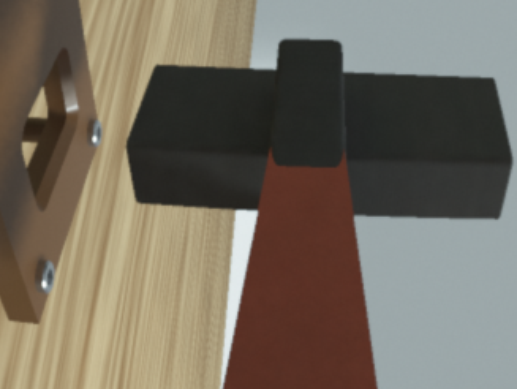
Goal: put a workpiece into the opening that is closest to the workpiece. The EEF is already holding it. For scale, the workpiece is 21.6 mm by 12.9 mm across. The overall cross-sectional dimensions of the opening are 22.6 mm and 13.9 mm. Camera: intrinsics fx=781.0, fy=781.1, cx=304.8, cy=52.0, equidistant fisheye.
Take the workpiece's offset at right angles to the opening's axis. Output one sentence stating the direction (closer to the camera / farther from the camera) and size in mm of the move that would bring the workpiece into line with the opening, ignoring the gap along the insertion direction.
Move it 1.5 mm closer to the camera.
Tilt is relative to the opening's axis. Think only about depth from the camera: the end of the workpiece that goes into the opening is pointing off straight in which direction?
Away from the camera
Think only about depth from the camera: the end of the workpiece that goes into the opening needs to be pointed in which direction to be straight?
Toward the camera
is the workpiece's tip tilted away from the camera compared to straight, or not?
yes
